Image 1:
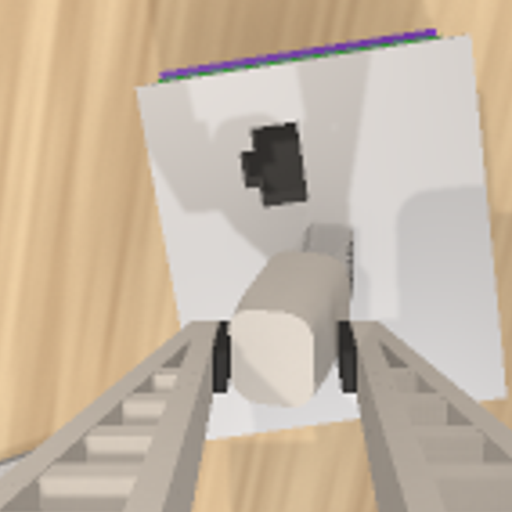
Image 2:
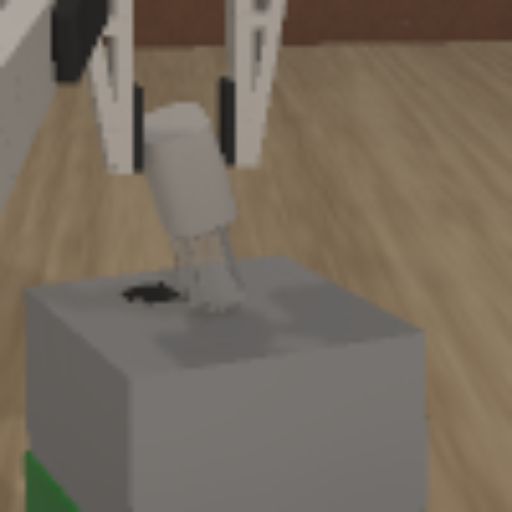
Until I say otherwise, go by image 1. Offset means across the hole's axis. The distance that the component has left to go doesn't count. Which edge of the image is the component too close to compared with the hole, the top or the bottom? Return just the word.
bottom
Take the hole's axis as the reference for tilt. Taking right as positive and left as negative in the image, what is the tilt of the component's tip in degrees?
16°
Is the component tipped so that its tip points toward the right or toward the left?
Its tip points toward the right.
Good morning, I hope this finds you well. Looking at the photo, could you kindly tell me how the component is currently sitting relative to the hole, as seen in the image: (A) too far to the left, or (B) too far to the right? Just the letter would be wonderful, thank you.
B
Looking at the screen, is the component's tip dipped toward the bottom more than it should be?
No
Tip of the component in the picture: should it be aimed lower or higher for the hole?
lower
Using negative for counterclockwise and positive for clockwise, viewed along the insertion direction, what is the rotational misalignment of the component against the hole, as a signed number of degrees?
+9°
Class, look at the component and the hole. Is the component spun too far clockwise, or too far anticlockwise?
clockwise
